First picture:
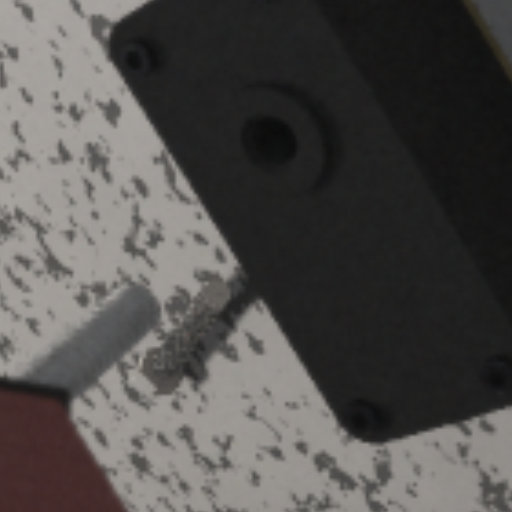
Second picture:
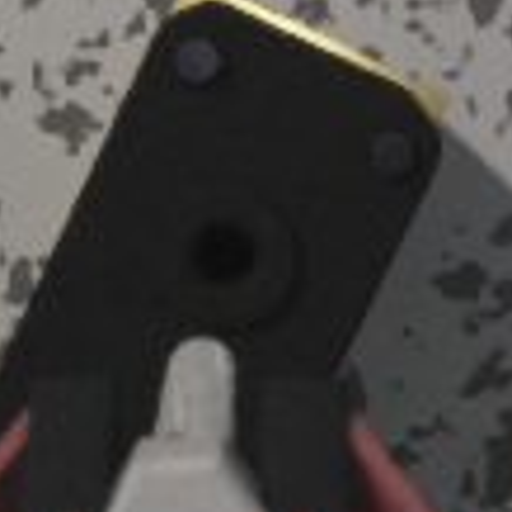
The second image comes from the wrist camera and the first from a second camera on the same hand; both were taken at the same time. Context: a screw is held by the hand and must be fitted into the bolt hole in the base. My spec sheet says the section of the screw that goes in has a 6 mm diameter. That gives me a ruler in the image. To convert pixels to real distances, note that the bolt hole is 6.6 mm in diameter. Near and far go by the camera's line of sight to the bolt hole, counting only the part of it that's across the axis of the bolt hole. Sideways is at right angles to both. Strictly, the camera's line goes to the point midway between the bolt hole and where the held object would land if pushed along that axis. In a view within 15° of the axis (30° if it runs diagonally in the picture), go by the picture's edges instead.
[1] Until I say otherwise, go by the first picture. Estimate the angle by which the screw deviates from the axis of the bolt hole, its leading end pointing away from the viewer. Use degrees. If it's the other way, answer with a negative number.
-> 2
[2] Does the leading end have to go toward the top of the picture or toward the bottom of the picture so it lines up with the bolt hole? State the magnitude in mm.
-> Up, 4 mm
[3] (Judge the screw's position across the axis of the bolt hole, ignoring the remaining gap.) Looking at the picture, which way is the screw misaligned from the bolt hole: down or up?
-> Down
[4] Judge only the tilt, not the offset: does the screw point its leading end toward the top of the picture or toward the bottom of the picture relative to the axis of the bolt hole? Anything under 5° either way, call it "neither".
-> neither
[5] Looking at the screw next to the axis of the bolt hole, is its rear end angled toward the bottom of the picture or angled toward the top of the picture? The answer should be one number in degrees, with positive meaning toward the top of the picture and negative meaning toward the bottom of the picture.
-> 1
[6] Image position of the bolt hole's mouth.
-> (271, 144)
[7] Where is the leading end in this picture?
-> (139, 304)
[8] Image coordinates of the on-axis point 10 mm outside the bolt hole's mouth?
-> (231, 179)
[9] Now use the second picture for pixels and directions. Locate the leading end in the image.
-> (201, 369)
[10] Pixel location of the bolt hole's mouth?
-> (225, 258)
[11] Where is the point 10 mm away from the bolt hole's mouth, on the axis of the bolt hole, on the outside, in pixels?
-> (220, 276)
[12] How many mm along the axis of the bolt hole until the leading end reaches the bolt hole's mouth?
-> 35 mm
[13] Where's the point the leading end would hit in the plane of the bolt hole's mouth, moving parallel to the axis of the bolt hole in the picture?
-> (222, 291)
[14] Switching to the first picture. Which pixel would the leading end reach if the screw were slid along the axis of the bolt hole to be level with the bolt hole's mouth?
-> (292, 163)
